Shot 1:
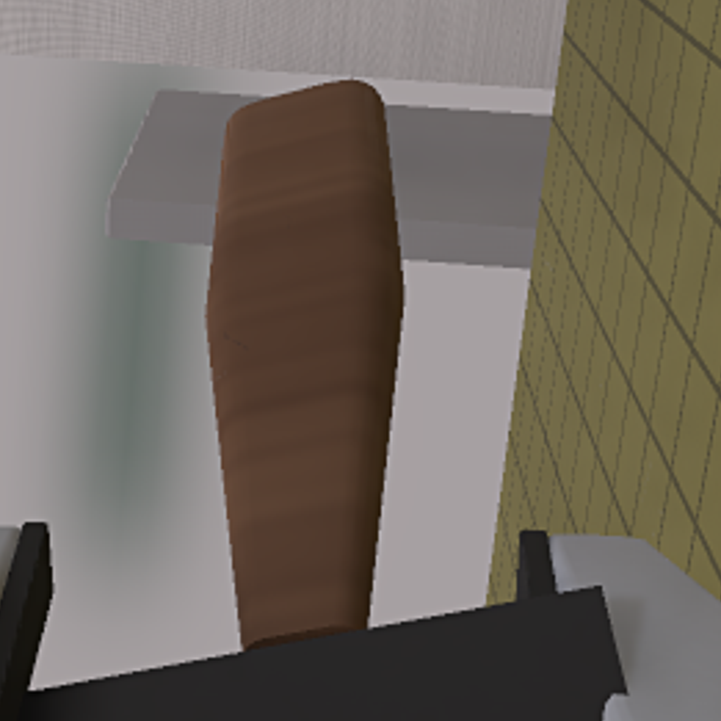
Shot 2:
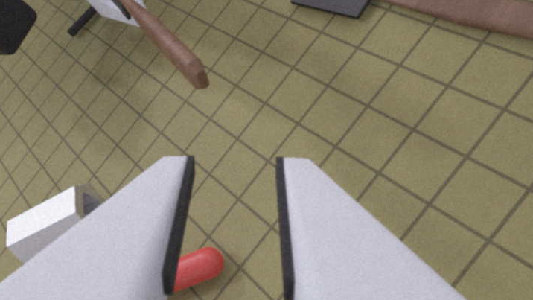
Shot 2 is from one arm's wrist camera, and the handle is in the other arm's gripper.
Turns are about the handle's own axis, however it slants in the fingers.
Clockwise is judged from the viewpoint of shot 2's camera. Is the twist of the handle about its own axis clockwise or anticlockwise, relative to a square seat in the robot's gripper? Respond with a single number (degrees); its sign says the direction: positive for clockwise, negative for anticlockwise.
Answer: +14
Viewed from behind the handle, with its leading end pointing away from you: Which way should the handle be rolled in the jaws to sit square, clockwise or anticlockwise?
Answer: Clockwise
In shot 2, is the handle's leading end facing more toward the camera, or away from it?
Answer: Toward
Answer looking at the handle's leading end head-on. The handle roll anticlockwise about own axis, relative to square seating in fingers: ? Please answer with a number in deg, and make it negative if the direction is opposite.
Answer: -14
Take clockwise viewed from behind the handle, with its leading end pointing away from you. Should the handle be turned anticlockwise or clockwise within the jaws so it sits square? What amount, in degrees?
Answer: Clockwise, 14°
